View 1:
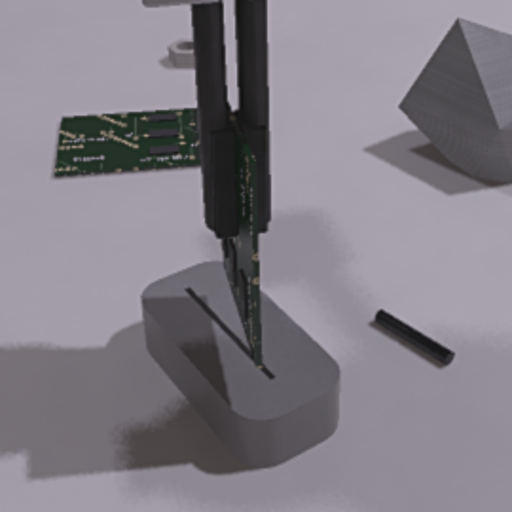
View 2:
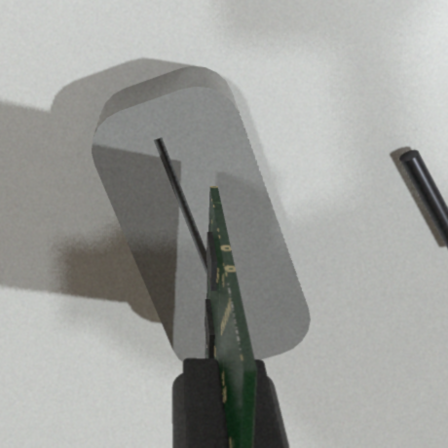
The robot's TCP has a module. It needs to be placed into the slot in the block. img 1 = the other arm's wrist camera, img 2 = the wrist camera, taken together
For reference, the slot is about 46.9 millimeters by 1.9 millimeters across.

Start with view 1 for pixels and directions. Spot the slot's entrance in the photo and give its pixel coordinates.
(227, 330)
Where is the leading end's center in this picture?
(241, 313)
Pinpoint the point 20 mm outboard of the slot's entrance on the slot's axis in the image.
(224, 275)
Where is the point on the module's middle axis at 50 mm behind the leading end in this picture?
(234, 151)
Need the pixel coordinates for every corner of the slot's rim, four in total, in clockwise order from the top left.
(184, 289), (189, 287), (275, 376), (270, 379)
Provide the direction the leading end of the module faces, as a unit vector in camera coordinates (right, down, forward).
[0.01, 0.86, 0.51]
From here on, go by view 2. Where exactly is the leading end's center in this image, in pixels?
(210, 291)
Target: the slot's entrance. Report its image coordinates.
(194, 233)
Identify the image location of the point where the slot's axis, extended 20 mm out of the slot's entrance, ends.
(198, 281)
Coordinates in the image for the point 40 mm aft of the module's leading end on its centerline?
(228, 427)
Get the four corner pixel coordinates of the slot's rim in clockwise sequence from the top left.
(153, 140), (162, 137), (232, 319), (225, 321)
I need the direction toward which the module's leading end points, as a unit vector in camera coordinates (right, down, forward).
[0.04, -0.24, 0.97]
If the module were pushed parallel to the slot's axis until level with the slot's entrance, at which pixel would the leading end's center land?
(207, 263)
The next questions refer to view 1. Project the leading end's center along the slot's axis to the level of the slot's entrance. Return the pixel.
(242, 345)
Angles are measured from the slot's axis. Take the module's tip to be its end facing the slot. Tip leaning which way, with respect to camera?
Toward the camera.
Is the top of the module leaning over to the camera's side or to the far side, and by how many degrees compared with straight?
To the far side, 2 degrees.
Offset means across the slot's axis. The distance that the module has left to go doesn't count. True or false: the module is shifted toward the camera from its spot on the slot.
True
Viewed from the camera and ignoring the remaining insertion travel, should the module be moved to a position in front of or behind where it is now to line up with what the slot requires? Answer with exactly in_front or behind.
behind
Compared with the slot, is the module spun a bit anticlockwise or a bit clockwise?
clockwise
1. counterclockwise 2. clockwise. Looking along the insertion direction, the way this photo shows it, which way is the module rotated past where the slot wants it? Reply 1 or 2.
2
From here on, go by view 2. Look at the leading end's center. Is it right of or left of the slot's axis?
Right
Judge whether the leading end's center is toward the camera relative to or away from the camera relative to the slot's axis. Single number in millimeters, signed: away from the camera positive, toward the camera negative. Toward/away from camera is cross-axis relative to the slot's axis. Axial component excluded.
7.6
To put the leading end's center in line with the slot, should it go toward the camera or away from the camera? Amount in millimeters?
Toward, 7.6 mm
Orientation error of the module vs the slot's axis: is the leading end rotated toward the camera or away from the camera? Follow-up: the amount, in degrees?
Away, 2°
